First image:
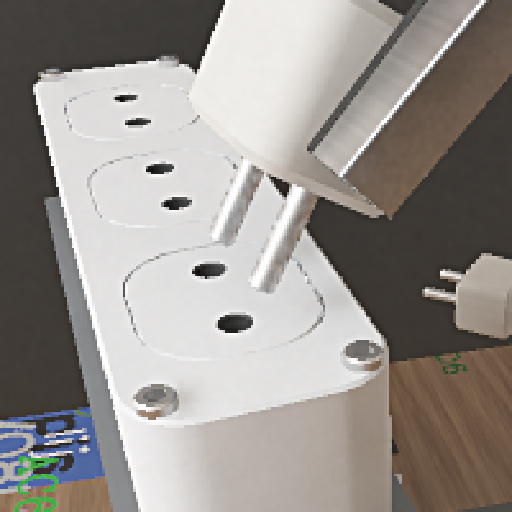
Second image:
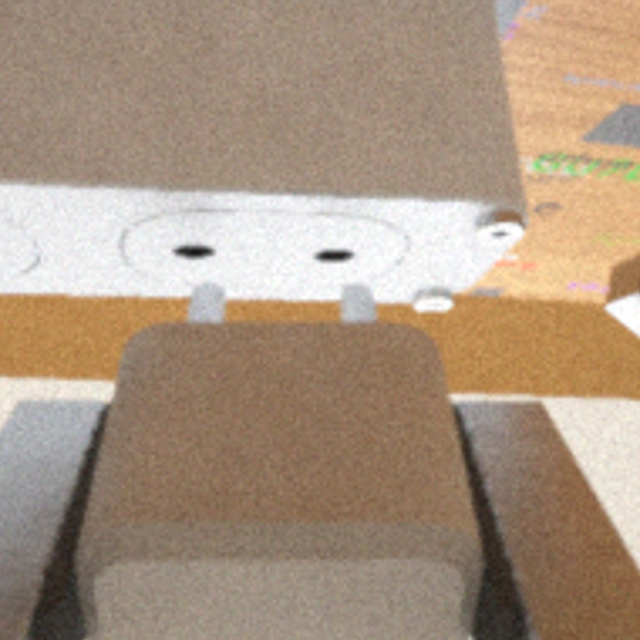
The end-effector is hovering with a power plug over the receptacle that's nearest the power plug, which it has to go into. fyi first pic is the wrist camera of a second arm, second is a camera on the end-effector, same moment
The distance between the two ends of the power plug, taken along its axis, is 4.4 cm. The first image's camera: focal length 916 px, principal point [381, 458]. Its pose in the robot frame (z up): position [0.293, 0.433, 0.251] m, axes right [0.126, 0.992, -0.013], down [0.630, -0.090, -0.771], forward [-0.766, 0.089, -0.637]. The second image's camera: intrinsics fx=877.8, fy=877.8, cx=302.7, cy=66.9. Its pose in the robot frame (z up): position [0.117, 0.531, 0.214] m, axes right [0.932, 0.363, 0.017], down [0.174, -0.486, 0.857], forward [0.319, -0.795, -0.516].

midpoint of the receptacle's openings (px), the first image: [221, 295]
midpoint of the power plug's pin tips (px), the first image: [238, 264]
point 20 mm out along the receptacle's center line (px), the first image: [205, 180]
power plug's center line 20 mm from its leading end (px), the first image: [290, 148]
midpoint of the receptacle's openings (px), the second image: [264, 253]
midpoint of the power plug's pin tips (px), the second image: [282, 292]
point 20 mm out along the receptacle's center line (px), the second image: [263, 411]
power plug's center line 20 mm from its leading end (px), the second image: [281, 418]
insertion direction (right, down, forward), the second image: [-0.02, -0.86, 0.52]
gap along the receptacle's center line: 0.006 m
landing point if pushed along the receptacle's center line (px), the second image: [282, 246]
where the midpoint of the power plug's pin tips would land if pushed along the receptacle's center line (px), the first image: [243, 297]
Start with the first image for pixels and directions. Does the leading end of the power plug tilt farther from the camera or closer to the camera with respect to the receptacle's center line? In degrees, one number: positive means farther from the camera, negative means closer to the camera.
-11
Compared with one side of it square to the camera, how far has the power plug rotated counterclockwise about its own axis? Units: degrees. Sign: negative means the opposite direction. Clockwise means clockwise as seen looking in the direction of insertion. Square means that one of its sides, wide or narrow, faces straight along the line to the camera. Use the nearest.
28
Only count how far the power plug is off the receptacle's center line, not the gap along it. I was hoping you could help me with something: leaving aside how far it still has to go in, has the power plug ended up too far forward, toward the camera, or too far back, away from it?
forward
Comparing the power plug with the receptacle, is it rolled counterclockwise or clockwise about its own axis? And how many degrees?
6° counterclockwise
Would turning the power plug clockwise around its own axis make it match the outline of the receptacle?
yes
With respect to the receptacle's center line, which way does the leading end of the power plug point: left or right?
left
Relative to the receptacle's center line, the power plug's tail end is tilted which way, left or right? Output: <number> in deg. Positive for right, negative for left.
30
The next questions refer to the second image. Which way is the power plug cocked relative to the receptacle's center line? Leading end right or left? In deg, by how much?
1° right
